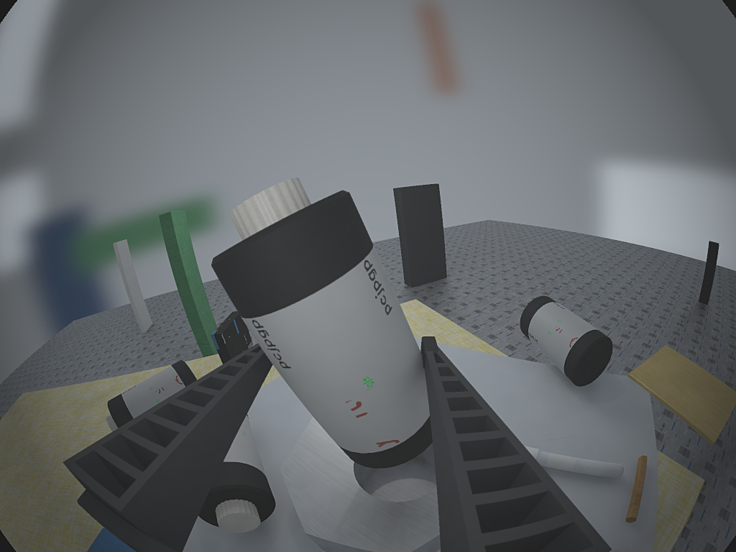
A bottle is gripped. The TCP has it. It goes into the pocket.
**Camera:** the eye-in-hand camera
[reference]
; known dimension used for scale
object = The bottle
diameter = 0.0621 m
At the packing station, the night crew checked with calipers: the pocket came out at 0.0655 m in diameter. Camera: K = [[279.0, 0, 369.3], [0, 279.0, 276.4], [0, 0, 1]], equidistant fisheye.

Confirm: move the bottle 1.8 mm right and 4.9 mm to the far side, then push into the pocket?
Not yet. Swing the bottle's rear end 16° right, pivoting on its bottom. Then make that move, and guide it straight in.
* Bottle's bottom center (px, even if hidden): (391,423)
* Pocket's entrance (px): (400,462)
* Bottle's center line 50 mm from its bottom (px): (353,362)
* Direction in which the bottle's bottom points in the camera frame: [0.40, 0.86, 0.31]
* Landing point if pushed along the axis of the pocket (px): (398,468)
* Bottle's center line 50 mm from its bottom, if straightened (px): (380,353)
